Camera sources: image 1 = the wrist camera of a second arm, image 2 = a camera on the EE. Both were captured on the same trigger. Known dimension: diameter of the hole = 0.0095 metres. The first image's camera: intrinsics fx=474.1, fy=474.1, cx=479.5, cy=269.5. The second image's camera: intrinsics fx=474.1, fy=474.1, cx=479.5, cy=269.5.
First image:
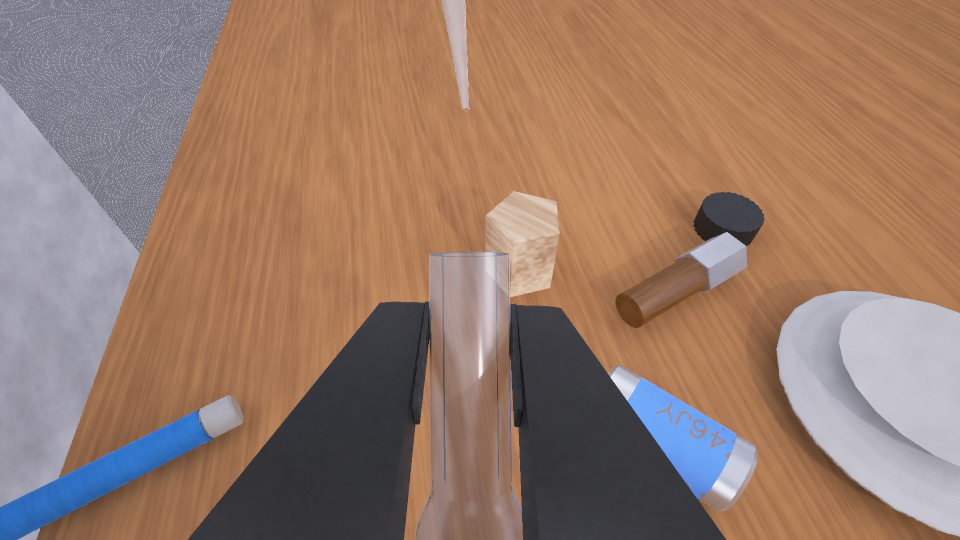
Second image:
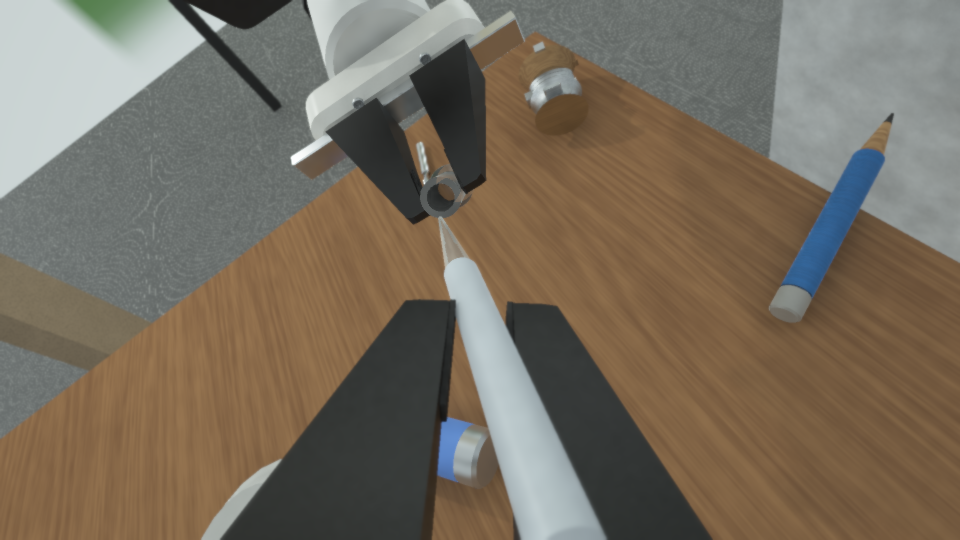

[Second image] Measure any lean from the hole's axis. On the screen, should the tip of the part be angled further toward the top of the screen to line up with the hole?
No

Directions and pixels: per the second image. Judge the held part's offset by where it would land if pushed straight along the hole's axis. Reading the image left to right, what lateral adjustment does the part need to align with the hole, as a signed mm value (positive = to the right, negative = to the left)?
-2.4 mm

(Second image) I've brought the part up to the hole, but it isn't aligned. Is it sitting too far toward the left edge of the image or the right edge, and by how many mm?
The right edge, 2.4 mm

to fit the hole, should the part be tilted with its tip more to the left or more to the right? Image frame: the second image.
right

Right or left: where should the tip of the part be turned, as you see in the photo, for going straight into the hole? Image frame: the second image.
right

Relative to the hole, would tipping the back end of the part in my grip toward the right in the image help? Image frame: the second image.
No

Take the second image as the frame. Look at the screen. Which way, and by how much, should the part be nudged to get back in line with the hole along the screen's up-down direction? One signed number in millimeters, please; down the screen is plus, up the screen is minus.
-3.4 mm

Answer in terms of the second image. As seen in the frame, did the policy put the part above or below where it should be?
Below

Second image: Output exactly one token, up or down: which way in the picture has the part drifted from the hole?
down
